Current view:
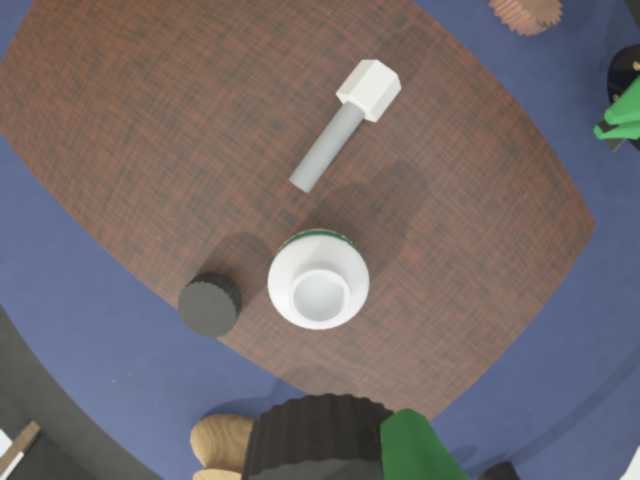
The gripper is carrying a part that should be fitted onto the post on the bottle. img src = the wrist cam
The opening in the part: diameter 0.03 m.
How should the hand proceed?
It's lined up and straight, so push it straight on.
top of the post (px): (319,298)
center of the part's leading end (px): (326,445)
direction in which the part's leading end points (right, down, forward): [-0.02, -0.25, 0.97]
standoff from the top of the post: 80.3 mm
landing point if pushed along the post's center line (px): (319,298)
